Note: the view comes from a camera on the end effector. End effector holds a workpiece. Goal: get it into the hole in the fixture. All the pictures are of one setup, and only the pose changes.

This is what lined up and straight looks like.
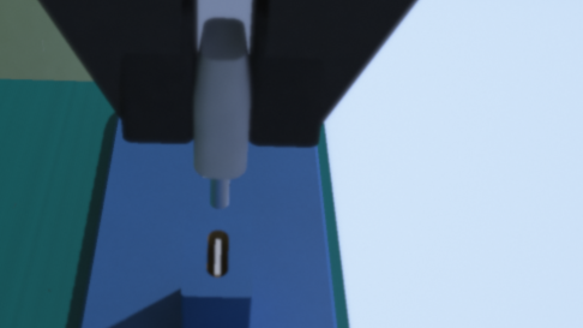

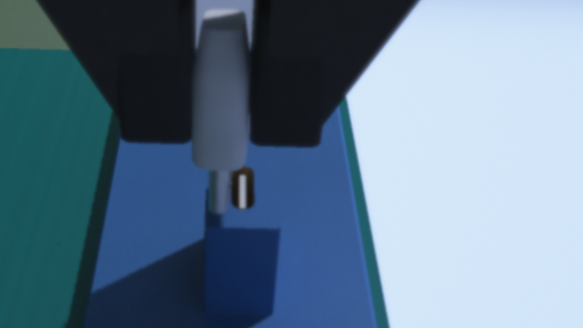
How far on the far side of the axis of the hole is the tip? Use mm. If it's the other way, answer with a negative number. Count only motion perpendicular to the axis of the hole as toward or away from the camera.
-3.8
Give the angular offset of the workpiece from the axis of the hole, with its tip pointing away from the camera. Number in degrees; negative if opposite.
-13
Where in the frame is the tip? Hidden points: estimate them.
[220, 199]
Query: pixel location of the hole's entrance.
[242, 187]
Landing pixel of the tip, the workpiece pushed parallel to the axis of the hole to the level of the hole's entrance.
[219, 205]

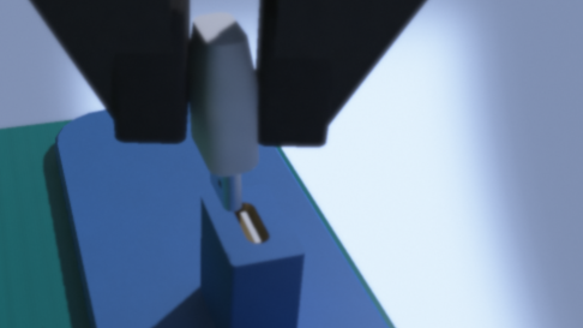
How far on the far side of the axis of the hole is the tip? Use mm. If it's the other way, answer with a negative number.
1.3
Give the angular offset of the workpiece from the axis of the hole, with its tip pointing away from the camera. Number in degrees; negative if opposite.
1
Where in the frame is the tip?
[225, 194]
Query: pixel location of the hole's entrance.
[250, 222]
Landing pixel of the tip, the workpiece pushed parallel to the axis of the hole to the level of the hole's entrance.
[225, 215]

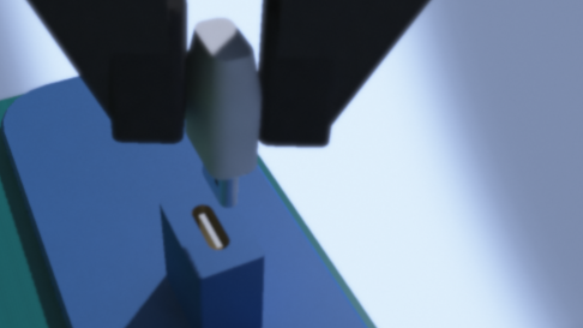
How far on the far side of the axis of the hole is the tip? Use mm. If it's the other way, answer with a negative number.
0.4
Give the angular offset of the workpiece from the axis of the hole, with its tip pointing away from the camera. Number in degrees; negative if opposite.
-1
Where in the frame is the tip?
[219, 188]
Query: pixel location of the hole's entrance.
[210, 226]
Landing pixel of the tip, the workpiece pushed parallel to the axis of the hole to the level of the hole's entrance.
[220, 224]

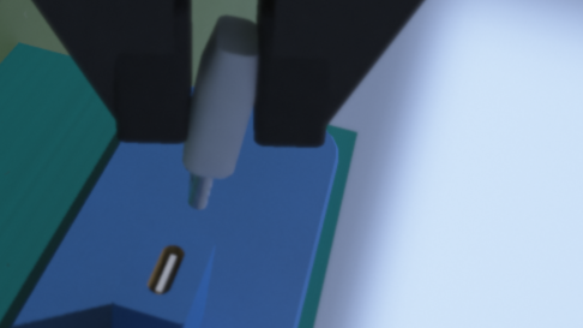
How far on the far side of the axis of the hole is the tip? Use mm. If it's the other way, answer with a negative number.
6.2
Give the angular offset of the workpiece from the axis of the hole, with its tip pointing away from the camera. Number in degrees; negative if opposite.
-3
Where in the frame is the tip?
[197, 189]
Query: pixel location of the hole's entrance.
[166, 268]
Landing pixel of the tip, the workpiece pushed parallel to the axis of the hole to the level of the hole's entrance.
[190, 237]

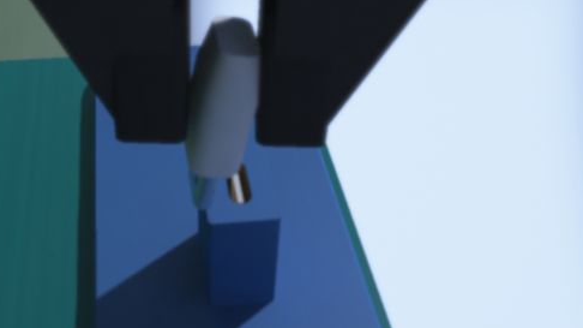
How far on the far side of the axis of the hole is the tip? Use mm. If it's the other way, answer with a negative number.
-5.0
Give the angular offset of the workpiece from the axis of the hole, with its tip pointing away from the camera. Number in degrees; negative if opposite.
-1
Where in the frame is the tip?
[199, 189]
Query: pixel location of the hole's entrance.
[237, 182]
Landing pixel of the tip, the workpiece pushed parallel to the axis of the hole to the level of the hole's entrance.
[199, 205]

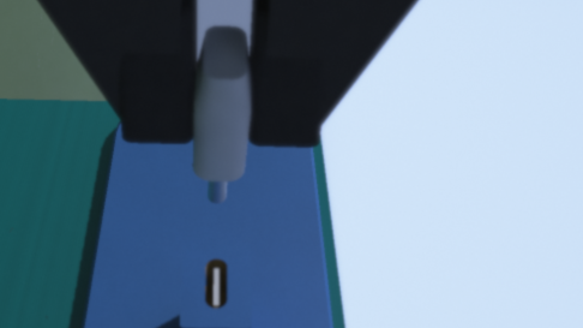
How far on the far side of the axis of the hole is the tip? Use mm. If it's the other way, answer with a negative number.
5.0
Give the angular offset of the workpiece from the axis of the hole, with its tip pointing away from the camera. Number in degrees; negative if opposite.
9
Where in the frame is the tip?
[217, 179]
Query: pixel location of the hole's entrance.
[216, 282]
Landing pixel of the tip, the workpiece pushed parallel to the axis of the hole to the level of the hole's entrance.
[215, 256]

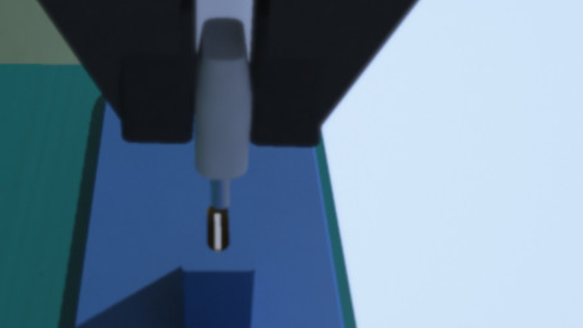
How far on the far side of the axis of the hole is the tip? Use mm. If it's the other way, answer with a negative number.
0.0
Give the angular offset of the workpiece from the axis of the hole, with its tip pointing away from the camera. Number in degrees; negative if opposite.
0
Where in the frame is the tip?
[219, 188]
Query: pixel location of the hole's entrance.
[217, 226]
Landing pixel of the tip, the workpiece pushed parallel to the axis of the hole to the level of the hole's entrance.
[218, 226]
